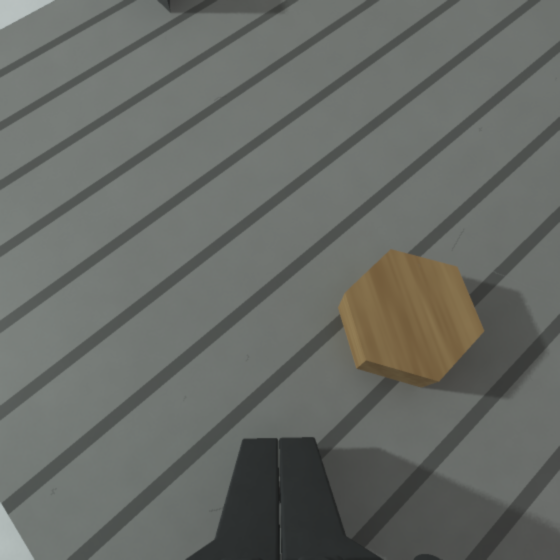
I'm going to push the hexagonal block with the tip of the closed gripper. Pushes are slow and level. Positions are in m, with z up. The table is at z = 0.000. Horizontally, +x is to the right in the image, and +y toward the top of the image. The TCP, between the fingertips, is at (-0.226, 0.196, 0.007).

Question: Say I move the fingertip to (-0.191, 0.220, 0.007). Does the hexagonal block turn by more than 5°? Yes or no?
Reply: Yes
